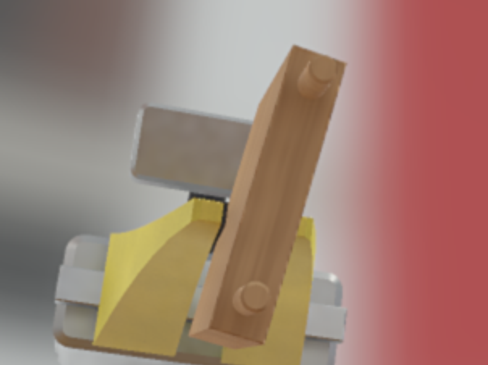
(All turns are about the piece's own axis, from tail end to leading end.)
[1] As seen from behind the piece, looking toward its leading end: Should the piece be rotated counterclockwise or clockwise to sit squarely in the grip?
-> clockwise

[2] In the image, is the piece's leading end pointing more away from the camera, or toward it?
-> toward

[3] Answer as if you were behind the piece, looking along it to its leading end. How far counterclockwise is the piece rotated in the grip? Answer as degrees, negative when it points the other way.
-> 8

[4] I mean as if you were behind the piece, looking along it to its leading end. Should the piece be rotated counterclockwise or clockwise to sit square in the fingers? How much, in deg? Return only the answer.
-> clockwise, 8°

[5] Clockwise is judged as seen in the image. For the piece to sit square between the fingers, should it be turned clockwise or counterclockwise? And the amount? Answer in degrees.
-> counterclockwise, 8°
